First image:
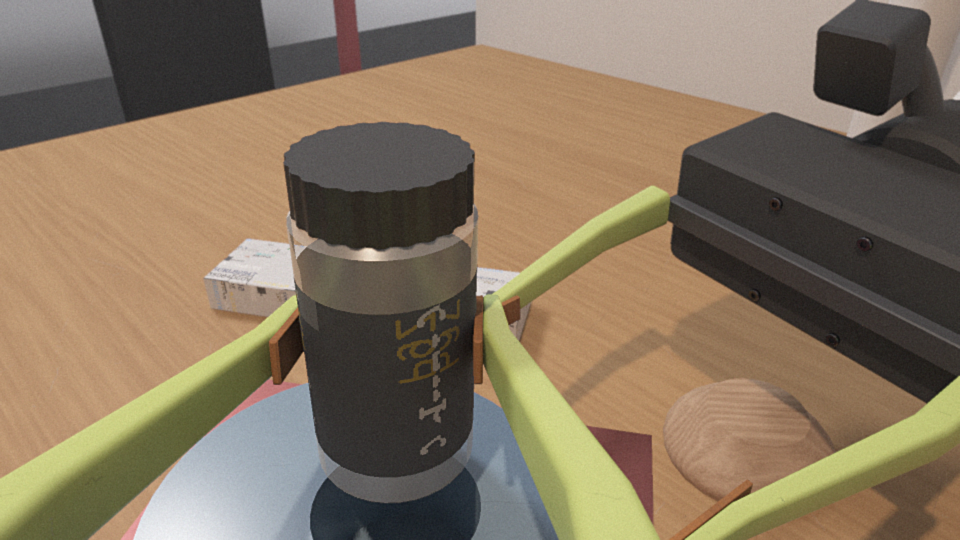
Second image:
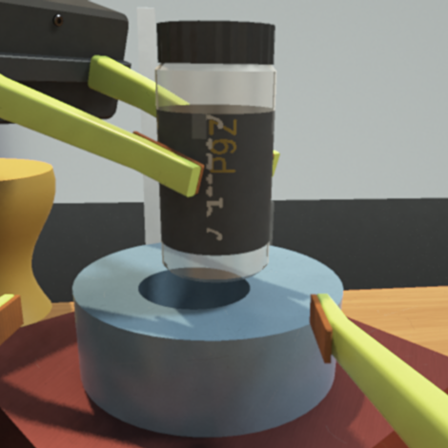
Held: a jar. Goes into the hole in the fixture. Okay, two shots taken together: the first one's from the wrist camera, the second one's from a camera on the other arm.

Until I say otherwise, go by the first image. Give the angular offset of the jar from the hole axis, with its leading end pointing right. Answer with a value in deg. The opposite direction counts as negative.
-1

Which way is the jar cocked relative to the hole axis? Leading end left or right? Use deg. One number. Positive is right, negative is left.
-1

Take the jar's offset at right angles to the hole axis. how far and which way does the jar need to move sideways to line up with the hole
1 mm left

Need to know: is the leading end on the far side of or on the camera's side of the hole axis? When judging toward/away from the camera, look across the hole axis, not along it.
far side

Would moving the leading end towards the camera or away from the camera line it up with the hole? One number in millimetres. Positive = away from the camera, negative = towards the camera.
-10
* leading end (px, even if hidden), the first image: (396, 446)
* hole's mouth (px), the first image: (396, 506)
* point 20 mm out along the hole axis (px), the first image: (391, 453)
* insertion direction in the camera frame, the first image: [0.00, 0.85, 0.52]
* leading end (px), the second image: (215, 264)
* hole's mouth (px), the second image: (194, 286)
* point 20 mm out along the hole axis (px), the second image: (194, 239)
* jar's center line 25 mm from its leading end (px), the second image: (215, 201)
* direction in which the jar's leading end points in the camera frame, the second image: [-0.01, 0.93, 0.37]
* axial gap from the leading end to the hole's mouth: 12 mm
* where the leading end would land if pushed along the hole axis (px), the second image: (215, 292)
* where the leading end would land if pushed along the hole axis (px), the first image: (399, 476)

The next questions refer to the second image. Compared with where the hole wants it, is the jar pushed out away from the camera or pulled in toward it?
Pulled in

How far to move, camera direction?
6 mm away from the camera.

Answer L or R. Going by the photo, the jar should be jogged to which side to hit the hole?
L

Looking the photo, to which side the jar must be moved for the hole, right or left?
Left
